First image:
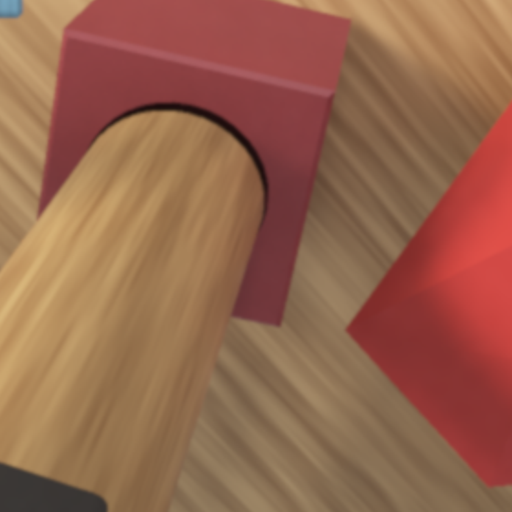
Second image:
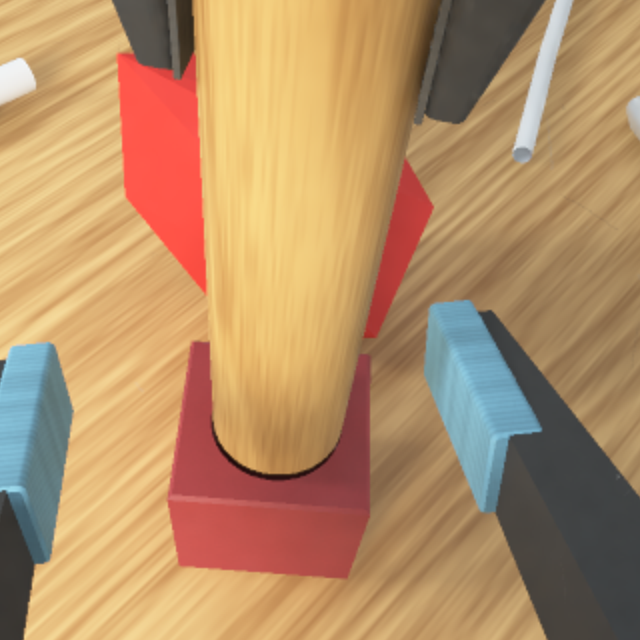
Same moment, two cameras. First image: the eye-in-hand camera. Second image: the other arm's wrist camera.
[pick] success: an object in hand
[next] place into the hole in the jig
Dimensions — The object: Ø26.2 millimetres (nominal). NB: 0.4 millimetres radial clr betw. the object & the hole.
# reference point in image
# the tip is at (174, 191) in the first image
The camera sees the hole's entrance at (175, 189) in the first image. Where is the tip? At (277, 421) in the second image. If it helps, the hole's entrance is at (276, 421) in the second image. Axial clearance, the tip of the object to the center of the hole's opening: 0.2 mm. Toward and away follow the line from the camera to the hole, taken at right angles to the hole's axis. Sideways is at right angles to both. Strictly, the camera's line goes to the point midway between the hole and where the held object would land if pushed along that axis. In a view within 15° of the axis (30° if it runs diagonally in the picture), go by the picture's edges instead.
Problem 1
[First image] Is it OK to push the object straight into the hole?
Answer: Yes. It's lined up and straight, so slide it straight in.
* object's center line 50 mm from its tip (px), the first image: (73, 391)
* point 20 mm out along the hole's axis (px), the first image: (143, 254)
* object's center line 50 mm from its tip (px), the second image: (292, 254)
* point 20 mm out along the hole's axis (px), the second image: (281, 366)
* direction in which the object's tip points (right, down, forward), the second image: [-0.05, 0.52, 0.85]
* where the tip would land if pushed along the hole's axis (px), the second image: (277, 421)
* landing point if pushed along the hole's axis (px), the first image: (174, 190)
